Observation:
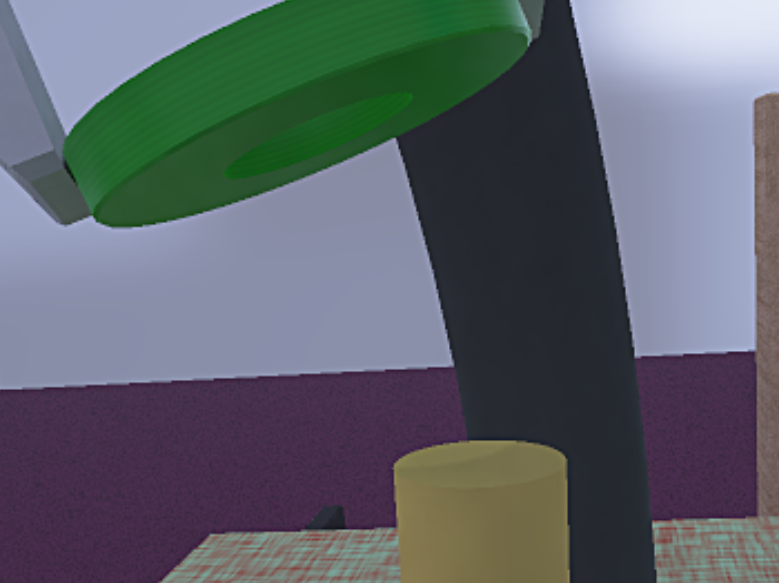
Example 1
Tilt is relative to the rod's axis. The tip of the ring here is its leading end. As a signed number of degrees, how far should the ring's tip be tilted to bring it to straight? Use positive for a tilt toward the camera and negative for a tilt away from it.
-6°
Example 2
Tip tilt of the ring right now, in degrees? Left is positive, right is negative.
-20°
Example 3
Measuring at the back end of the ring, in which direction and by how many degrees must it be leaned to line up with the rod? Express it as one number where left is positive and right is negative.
-20°
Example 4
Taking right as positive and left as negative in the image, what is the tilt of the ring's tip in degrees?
20°
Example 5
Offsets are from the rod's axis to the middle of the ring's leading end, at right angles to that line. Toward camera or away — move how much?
5 mm away from the camera.
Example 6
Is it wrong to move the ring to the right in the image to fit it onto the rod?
No
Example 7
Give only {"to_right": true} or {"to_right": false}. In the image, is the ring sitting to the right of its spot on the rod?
{"to_right": false}
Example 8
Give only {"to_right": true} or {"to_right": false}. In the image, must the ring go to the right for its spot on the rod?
{"to_right": true}
